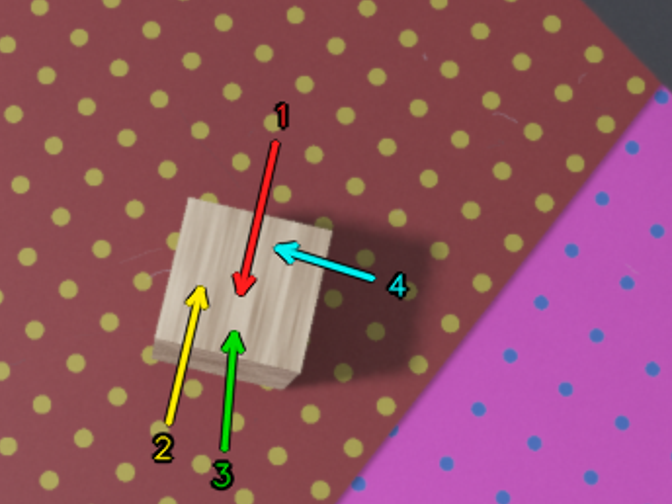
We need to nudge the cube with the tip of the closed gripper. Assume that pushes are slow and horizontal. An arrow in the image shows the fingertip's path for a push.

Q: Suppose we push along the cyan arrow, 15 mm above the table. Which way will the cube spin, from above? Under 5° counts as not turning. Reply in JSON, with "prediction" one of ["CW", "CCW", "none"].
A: {"prediction": "CCW"}
